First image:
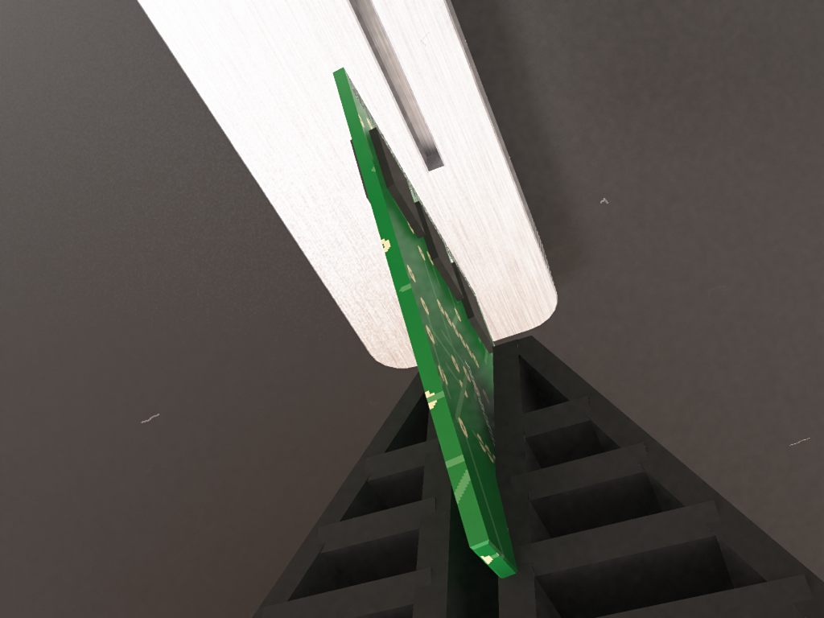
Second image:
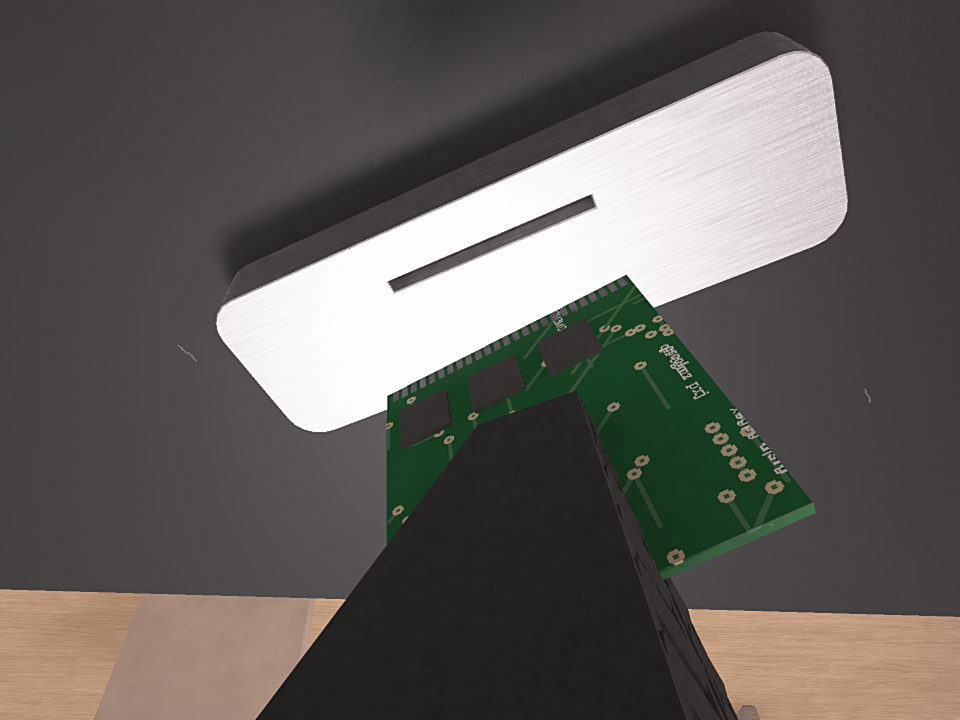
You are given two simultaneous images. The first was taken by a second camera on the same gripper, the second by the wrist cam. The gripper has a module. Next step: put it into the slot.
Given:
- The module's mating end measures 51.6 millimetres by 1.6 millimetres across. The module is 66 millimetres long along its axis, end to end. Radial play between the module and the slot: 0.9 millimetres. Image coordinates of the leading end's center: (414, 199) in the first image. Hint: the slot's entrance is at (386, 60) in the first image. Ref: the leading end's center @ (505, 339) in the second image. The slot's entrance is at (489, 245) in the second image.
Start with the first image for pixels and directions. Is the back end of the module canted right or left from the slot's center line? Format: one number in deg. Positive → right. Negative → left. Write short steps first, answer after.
Leading end at (414, 199)
30 mm back along its center line: (467, 351)
If it were straight, that would be at (433, 343)
The difference has a component of 32.7 px right
At about 7.95 px/mm, that's 32.7 / 7.95 = 4.1 mm
Its back end leans asin(4.1 / 30) = 8° that way, so its leading end points left
Answer: 8

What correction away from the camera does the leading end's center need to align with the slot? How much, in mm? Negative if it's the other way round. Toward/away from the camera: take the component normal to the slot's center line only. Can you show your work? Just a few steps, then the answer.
The first image: leading end at (414, 199), slot at (386, 60)
The second image: leading end at (505, 339), slot at (489, 245)
Let g be the gap along the axis, d the offset away from the first image's camera, and s the offset to the right in the first image
s ≈ 1.8 mm
In the first image it looks 20.2 mm out along the axis: 0.46 g + 0.89 d - 0.01 s = 20.2
In the second image it looks 1.0 mm across the axis (right is positive): 1.0 d - 0.03 s = 1.0
Solving: g = 41.9 mm, d = 1.1 mm
Answer: -1.1

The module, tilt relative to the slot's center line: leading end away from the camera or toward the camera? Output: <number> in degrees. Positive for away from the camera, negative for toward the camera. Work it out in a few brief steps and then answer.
Leading end at (414, 199)
30 mm back along its center line: (467, 351)
If it were straight, that would be at (433, 343)
The difference has a component of 14.7 px away from the camera
At about 5.39 px/mm, that's 14.7 / 5.39 = 2.7 mm
Its back end leans asin(2.7 / 30) = 5° that way, so its leading end points toward the camera
Answer: -5

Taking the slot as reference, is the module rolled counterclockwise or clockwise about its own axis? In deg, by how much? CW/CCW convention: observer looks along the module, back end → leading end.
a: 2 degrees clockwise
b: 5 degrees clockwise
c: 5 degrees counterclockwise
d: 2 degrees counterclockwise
d
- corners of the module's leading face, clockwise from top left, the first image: (334, 75), (345, 69), (473, 290), (465, 294)
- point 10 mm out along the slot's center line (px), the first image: (389, 87)
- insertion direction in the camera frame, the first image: [-0.08, -0.69, 0.72]
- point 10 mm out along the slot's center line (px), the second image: (491, 266)
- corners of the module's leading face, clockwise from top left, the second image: (389, 393), (623, 275), (626, 282), (393, 399)
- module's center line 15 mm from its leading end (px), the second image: (517, 377)
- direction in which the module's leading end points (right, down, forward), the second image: [-0.11, -0.48, 0.87]
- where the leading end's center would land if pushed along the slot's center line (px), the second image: (492, 238)
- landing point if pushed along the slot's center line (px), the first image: (396, 64)

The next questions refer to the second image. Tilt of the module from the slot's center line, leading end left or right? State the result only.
left

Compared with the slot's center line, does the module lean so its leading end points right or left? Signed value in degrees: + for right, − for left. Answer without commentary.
-5
